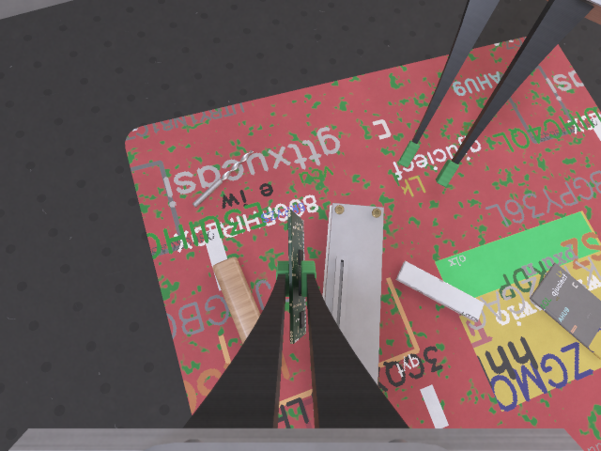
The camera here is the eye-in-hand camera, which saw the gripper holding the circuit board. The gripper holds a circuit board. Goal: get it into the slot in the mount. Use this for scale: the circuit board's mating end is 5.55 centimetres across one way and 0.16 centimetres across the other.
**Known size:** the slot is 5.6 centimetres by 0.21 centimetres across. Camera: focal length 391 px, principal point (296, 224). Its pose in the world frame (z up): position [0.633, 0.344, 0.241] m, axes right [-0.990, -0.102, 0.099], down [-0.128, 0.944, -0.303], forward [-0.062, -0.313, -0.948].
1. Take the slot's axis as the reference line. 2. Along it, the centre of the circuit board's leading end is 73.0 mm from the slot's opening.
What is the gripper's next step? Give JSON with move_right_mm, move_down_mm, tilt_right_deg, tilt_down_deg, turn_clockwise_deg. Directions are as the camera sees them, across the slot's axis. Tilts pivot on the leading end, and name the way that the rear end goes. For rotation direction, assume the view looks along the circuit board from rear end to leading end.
{"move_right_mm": 24.1, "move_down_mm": 2.6, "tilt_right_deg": 9, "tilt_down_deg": -10, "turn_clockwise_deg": 6}

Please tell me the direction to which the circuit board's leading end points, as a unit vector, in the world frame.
[-0.26, -0.19, -0.95]

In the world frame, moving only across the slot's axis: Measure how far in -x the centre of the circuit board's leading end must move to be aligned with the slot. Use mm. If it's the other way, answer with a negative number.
24.1

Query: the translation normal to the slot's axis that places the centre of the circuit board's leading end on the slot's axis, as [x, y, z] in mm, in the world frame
[-24.1, 0.1, 2.9]

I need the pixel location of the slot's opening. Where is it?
(339, 300)

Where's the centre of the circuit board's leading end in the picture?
(303, 275)

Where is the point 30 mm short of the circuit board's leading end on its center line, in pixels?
(291, 275)

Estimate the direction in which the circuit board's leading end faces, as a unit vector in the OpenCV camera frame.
[0.18, 0.14, 0.97]

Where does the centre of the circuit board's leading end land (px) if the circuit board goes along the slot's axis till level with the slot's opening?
(303, 296)
